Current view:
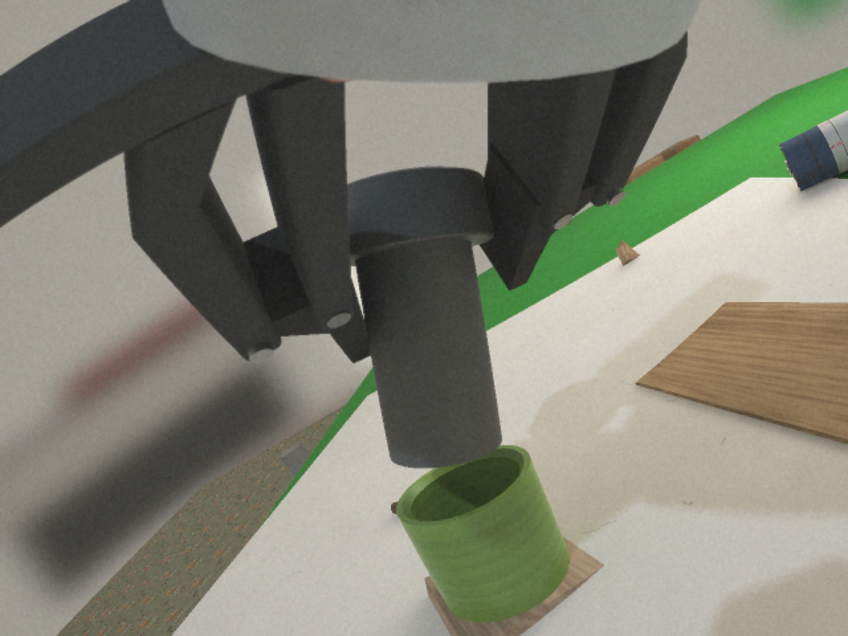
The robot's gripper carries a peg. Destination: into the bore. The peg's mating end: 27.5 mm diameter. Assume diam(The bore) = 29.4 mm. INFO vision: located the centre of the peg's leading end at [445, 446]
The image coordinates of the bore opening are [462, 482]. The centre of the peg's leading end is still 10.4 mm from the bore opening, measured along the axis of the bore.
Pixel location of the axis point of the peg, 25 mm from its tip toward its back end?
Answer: [428, 345]

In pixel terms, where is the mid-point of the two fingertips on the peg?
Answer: [426, 291]

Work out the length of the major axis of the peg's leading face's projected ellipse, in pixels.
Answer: 114

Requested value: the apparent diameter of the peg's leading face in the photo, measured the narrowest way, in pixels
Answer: 35

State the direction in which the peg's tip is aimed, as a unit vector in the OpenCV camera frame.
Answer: [0.17, 0.99, 0.04]

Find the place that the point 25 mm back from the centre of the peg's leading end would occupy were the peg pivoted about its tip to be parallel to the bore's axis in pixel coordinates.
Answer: [403, 353]

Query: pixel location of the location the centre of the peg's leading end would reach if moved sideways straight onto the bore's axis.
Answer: [445, 447]

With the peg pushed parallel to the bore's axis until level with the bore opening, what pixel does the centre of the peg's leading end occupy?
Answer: [462, 482]

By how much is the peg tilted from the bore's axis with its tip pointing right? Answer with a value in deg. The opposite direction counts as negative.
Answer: -14

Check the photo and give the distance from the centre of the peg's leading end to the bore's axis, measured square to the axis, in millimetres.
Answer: 0
